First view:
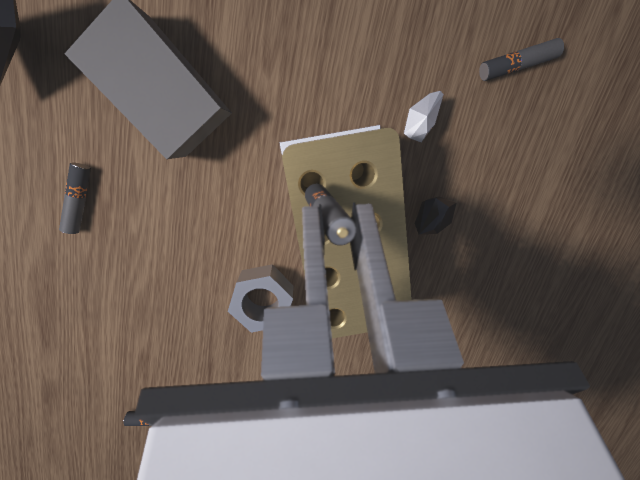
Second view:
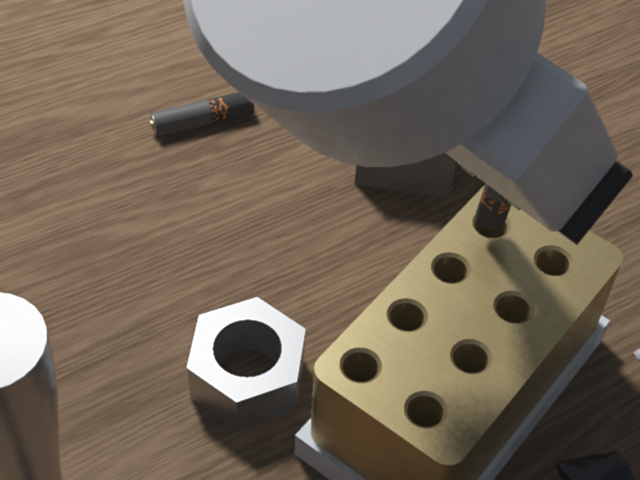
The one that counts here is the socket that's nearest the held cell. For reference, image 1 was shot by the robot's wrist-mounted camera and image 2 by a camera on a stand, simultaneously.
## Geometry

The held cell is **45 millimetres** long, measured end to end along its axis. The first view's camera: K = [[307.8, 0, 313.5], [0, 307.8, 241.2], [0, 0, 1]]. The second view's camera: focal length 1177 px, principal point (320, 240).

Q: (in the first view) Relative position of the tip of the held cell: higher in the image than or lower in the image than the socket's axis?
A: lower

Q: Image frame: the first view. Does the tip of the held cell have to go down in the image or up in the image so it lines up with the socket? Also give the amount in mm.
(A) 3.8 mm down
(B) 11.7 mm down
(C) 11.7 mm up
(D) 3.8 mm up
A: D

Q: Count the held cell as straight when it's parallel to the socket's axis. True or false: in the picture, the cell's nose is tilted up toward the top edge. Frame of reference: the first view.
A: True

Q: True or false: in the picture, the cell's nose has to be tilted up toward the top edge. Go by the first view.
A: False
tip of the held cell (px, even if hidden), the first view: (315, 194)
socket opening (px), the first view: (312, 184)
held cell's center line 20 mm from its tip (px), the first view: (325, 208)
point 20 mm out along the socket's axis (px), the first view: (314, 190)
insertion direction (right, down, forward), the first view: [-0.05, -0.31, 0.95]
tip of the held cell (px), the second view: (490, 216)
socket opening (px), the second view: (491, 223)
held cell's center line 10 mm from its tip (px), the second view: (495, 202)
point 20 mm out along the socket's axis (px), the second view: (500, 186)
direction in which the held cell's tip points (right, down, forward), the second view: [-0.04, 0.46, 0.89]
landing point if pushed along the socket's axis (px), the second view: (487, 231)
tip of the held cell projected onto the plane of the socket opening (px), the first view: (314, 191)
